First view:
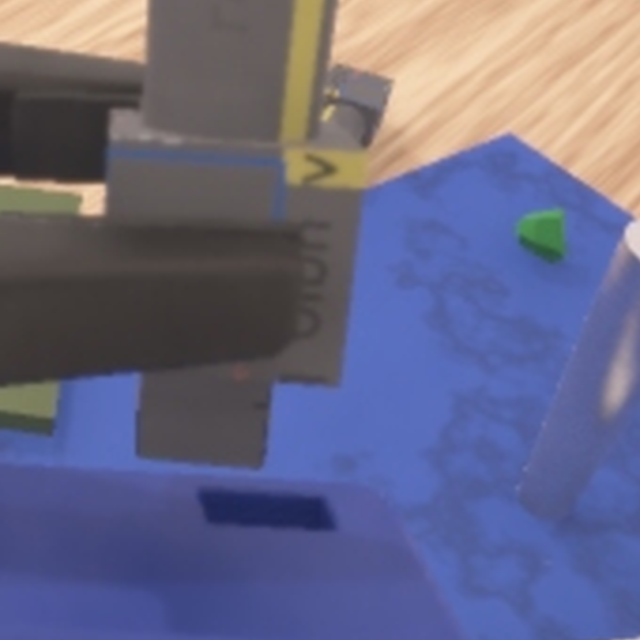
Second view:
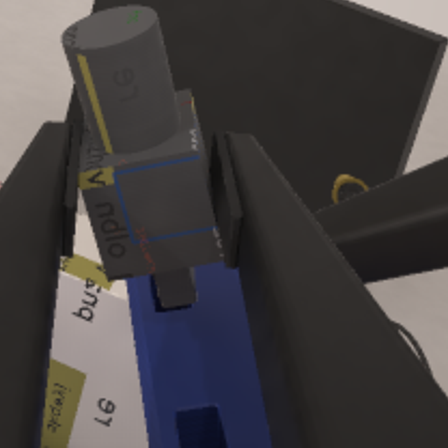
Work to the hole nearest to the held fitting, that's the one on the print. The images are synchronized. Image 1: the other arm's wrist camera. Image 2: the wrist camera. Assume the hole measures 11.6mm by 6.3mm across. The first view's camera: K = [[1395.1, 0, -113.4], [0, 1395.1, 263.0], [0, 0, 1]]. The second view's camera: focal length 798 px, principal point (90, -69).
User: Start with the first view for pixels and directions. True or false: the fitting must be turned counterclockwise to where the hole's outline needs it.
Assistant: True

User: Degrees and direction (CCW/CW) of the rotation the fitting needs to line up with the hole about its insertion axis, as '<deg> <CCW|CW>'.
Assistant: 7 CCW

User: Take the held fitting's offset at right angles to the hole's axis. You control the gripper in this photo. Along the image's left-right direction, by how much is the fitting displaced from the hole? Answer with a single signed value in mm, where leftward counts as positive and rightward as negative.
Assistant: +6.5 mm

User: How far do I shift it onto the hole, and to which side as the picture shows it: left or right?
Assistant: 6.5 mm to the right

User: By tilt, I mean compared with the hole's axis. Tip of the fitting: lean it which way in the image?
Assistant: Left

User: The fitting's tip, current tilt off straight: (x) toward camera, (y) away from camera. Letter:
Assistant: x

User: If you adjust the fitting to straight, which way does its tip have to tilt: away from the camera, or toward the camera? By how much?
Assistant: Away from the camera, 7 degrees

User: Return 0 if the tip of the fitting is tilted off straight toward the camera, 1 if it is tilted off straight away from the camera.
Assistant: 0

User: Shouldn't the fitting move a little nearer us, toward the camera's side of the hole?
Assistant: No
